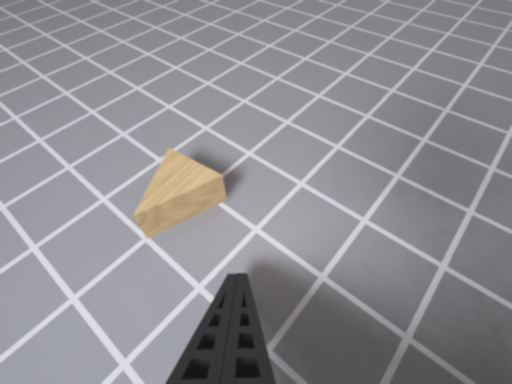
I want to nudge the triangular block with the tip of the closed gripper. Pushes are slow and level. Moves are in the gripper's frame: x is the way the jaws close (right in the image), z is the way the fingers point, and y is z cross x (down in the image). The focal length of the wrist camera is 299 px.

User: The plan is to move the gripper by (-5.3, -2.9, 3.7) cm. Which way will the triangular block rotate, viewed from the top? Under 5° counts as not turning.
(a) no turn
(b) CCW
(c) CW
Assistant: c

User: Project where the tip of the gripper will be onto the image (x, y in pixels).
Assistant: (137, 202)

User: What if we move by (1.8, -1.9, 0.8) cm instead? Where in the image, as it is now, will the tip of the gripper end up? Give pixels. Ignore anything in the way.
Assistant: (280, 236)

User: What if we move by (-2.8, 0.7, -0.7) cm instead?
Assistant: (167, 315)
